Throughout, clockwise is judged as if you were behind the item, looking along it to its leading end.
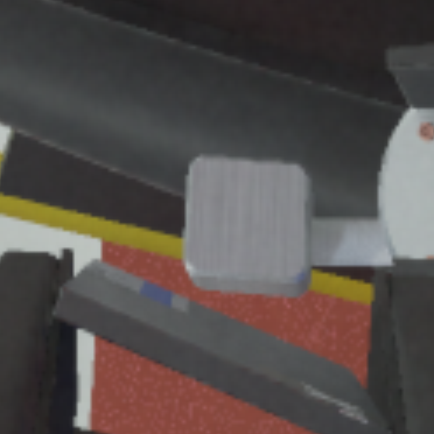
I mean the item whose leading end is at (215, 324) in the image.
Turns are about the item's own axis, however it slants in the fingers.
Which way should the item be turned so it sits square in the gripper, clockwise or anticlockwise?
Anticlockwise
